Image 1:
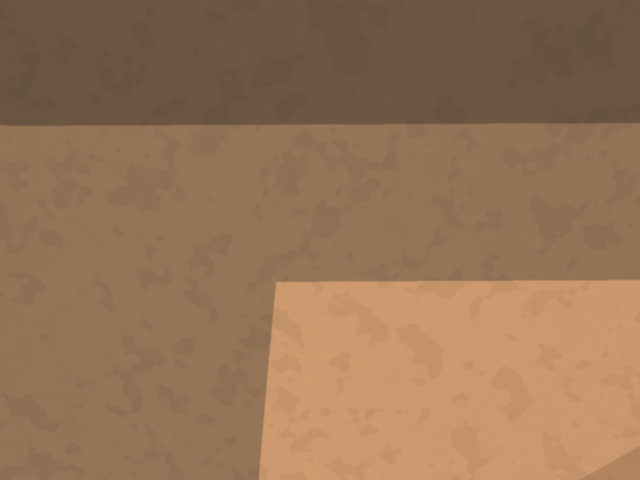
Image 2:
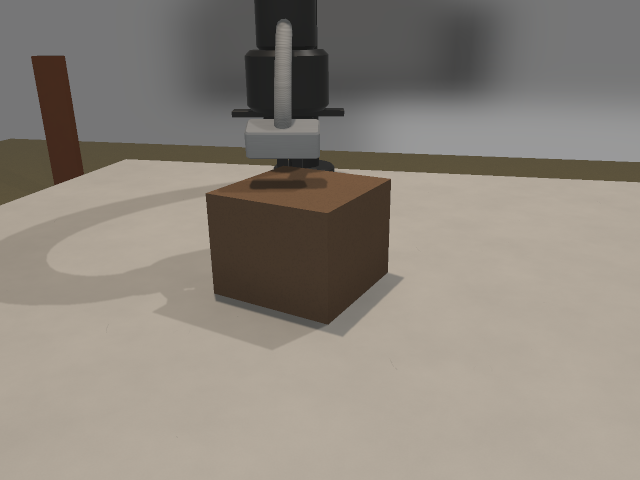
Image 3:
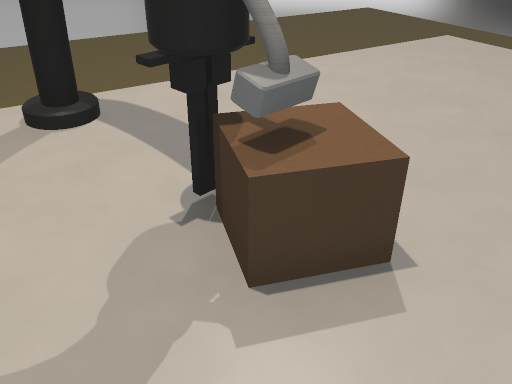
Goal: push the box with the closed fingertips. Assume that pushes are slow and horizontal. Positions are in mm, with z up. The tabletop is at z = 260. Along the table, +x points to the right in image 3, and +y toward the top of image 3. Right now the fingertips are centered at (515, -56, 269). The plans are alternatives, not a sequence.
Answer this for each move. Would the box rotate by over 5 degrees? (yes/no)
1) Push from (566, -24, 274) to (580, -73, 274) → no
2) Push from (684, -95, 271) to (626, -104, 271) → no
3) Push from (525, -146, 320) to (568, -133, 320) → yes
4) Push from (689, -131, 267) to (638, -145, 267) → yes
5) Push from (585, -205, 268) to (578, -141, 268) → yes
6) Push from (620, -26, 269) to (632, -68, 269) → yes
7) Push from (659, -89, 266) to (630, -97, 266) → no
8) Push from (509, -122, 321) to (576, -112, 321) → no
